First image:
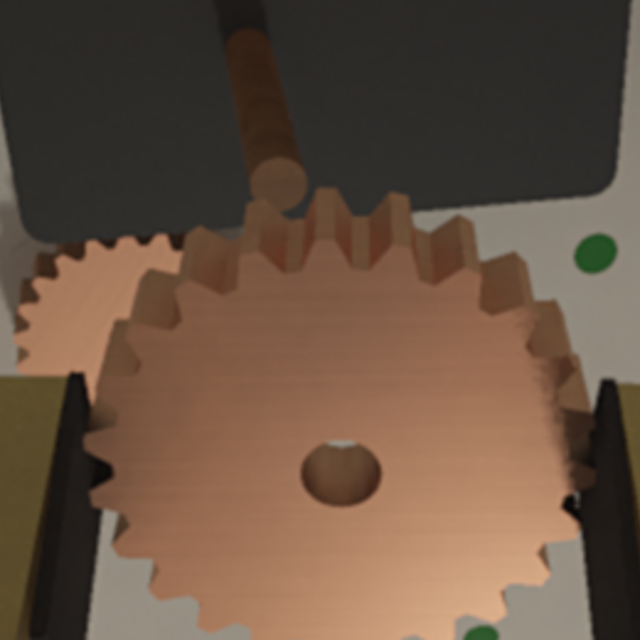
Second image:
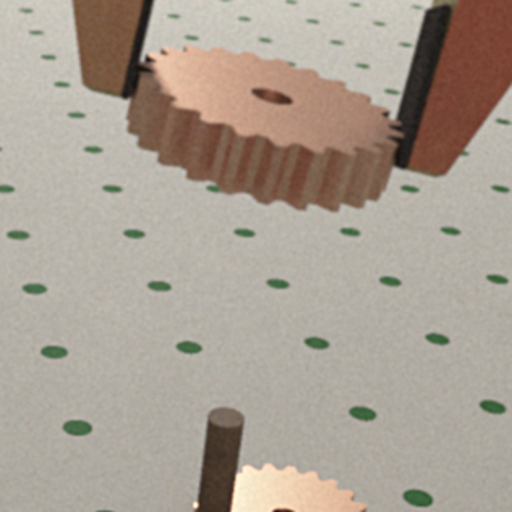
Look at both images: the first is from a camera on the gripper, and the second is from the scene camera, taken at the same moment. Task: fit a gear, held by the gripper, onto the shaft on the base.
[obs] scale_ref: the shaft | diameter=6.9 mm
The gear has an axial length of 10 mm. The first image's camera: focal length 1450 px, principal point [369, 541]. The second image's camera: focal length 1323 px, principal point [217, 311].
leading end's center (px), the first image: [341, 414]
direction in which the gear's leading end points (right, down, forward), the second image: [-0.24, 0.86, 0.45]

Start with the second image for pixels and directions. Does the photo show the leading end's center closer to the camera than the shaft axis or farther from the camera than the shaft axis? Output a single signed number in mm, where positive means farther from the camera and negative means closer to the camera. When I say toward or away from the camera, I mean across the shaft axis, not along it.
-0.7

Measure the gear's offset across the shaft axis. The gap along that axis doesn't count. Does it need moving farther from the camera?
Yes.
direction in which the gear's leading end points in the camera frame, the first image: [-0.01, -0.61, 0.79]
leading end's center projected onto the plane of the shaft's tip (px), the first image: [285, 179]
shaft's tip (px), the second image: [226, 416]
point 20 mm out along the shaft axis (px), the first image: [296, 260]

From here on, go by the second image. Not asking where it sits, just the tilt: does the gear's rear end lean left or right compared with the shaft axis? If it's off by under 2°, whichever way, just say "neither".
right
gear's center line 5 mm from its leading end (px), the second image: [264, 123]
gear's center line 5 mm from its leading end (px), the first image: [341, 444]
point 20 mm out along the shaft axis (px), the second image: [238, 321]
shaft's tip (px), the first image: [278, 184]
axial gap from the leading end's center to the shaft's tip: 52.4 mm
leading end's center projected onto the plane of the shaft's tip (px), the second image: [221, 418]
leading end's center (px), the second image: [256, 150]
